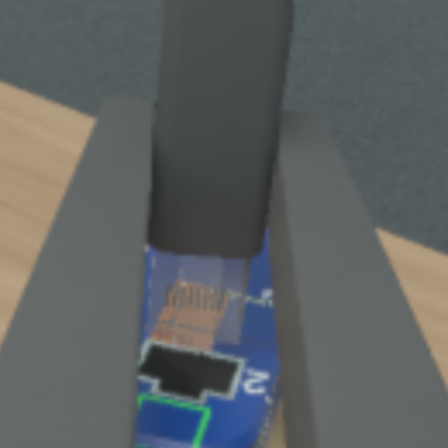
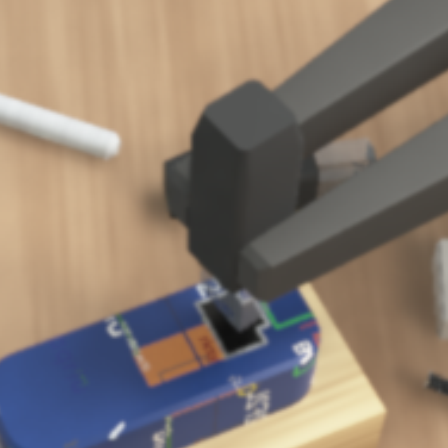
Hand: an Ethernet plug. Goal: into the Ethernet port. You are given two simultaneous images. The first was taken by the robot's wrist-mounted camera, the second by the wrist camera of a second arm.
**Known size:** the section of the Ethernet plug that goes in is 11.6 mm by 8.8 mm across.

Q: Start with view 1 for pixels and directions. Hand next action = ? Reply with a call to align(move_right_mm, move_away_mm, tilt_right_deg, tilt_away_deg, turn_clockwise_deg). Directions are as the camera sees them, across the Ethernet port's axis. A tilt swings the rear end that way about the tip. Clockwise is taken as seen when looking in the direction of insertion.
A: align(0.0, 0.2, 0, 0, 13)
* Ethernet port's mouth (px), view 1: (188, 368)
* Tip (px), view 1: (192, 326)
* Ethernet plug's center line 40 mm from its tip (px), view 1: (224, 35)
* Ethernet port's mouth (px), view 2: (231, 322)
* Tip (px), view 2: (233, 301)
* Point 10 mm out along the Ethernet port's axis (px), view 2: (233, 292)
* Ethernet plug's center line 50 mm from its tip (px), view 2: (248, 120)
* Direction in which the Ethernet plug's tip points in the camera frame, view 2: [0.03, 0.49, 0.87]
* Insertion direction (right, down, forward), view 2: [0.03, 0.49, 0.87]
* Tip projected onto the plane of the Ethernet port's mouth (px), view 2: (232, 322)
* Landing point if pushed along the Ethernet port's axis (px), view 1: (188, 369)
